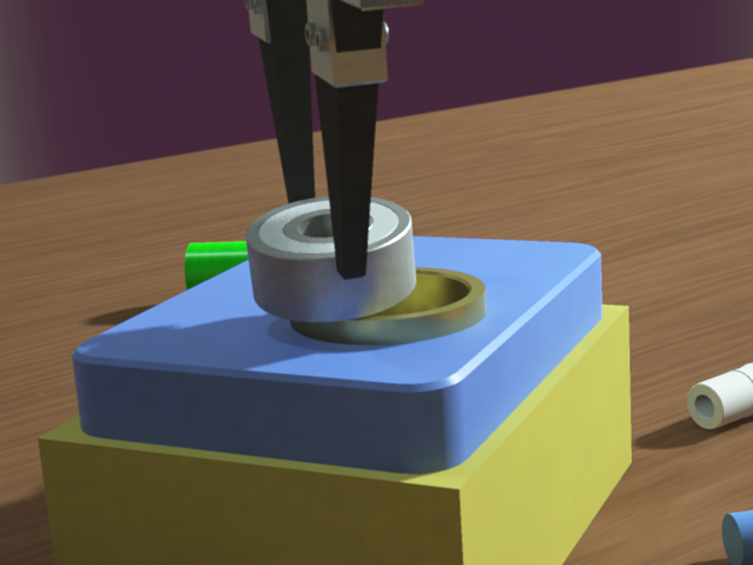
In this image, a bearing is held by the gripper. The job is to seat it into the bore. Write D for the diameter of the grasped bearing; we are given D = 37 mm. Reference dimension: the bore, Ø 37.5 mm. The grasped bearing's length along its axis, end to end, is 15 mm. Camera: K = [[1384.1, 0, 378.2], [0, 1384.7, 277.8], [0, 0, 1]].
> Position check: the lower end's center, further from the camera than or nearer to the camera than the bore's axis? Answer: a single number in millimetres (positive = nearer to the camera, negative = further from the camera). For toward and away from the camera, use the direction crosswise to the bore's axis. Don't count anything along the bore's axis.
+3.3

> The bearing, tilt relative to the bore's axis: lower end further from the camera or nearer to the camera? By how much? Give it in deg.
9° further

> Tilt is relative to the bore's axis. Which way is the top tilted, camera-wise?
Toward the camera.

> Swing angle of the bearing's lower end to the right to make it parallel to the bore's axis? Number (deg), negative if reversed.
-2

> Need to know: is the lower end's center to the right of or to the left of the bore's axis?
left

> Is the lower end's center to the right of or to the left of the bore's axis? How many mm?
11.7 mm left
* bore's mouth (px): (386, 291)
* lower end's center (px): (334, 285)
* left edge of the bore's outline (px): (305, 297)
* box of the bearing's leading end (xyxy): [253, 253, 416, 322]
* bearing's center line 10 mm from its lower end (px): (330, 245)
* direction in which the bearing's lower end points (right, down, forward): [0.09, 0.91, 0.41]
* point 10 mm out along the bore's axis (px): (384, 249)
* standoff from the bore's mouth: 3.2 mm
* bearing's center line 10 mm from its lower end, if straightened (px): (331, 242)
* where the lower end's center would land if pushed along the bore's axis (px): (335, 299)
